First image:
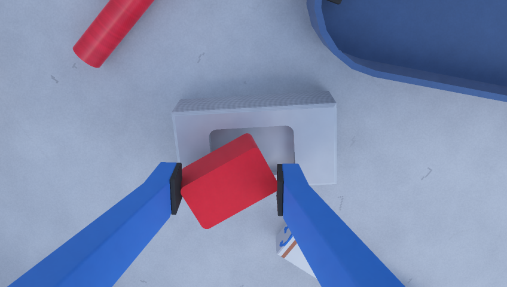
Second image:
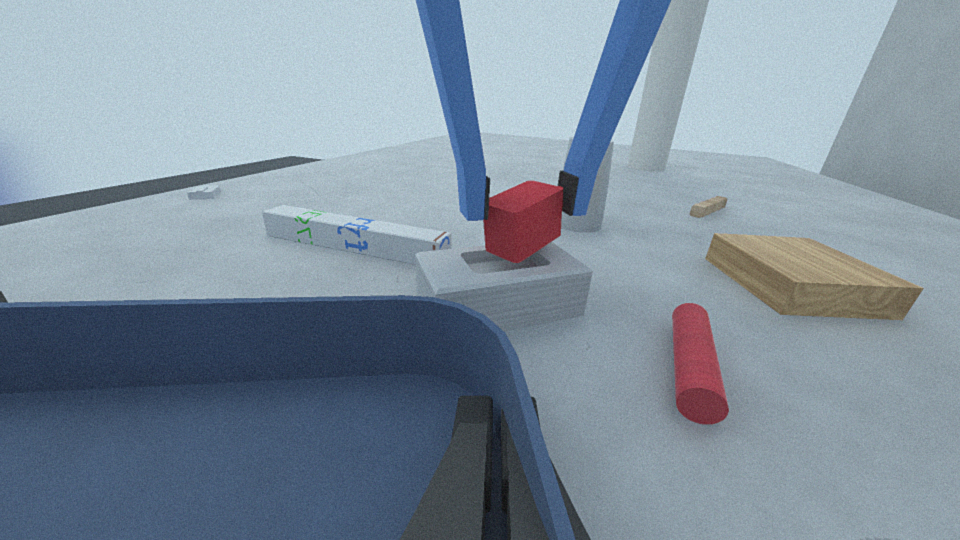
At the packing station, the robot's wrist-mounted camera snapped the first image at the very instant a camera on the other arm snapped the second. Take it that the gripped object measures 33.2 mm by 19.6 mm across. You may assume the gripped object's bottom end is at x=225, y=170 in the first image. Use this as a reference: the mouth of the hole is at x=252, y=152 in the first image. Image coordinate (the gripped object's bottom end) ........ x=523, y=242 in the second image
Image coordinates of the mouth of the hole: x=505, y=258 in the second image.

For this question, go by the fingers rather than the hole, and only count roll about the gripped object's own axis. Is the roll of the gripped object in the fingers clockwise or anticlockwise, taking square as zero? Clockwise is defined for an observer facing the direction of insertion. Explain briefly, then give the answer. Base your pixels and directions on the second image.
Across its leading end, its midline runs from x=507, y=236 to x=541, y=248
Square in the fingers, that would run from x=516, y=233 to x=532, y=251
So it's rolled about 29° anticlockwise
=> Anticlockwise
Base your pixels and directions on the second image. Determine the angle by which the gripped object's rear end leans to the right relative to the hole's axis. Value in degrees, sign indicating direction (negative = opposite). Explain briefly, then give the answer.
Leading end at x=523, y=242
20 mm back along its center line: x=523, y=200
If it were straight, that would be at x=528, y=199
The difference has a component of 5.1 px to the left
At about 2.34 px/mm, that's 5.1 / 2.34 = 2.2 mm
Its rear end leans asin(2.2 / 20) = 6° that way, so its leading end points to the right
=> -6
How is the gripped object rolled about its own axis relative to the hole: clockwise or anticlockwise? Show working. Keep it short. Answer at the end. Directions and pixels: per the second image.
Across its leading end, its midline runs from x=507, y=236 to x=541, y=248
Matched to the hole, that would run from x=514, y=233 to x=534, y=251
So it's rolled about 24° anticlockwise
=> Anticlockwise
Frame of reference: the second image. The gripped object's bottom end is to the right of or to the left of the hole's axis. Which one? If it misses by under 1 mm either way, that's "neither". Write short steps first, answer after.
Leading end at x=523, y=242, hole at x=505, y=258
Gap along the axis ≈ 4.4 mm
Pushed straight in, it lands at x=523, y=250
Its miss has a component of 17.0 px to the right
Scale that way ≈ 2.24 px/mm
Offset = 17.0 / 2.24 = 7.6 mm
=> Right
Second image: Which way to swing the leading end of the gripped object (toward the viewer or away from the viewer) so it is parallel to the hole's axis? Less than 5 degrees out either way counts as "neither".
Toward
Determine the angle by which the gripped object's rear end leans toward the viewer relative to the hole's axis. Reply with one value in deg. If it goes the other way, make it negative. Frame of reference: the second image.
7
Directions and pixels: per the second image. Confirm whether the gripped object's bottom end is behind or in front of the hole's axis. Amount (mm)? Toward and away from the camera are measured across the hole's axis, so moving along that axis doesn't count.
10.4 mm behind
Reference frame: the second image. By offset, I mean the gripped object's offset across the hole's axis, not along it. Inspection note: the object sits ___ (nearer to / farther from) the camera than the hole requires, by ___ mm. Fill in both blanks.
Farther from, 10.4 mm
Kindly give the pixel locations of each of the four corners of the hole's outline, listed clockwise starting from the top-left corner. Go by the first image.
x=208, y=130, x=293, y=125, x=295, y=174, x=212, y=178
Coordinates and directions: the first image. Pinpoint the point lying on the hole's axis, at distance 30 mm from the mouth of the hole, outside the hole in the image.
x=251, y=180
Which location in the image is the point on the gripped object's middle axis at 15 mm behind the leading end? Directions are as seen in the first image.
x=228, y=182
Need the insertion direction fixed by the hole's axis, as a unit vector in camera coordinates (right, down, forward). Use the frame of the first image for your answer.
[0.01, -0.33, 0.94]
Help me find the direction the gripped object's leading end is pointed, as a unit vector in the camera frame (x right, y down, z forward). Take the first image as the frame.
[-0.14, -0.26, 0.96]
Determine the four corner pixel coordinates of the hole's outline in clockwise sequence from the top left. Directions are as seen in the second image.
x=458, y=252, x=529, y=245, x=553, y=264, x=475, y=274
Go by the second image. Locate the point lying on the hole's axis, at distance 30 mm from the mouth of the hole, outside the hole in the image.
x=511, y=190
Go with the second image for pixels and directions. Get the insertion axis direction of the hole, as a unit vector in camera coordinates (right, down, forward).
[-0.06, 0.90, 0.42]
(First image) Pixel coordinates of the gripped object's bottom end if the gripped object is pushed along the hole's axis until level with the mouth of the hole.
x=226, y=166
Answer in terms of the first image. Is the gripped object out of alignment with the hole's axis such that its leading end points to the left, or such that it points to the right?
Left
